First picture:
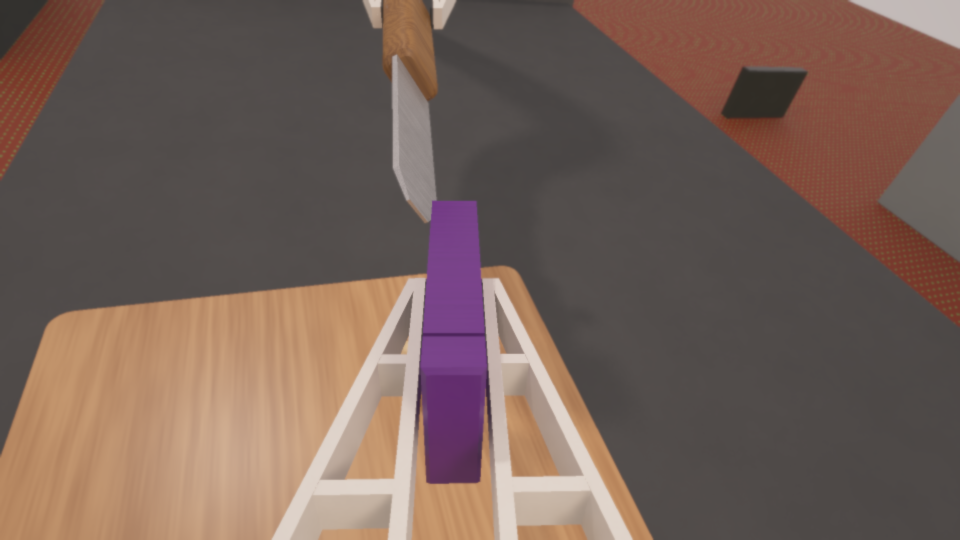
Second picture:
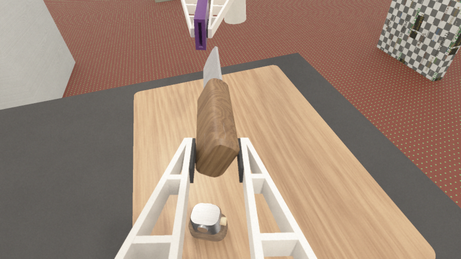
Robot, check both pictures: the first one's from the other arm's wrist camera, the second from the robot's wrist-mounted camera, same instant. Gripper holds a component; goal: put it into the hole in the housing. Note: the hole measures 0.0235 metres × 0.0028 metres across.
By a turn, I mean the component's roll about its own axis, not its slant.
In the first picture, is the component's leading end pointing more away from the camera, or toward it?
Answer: Toward

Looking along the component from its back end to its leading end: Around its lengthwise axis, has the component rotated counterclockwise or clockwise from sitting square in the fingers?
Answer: Clockwise

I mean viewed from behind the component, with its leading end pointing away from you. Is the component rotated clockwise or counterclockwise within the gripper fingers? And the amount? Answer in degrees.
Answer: Clockwise, 28°
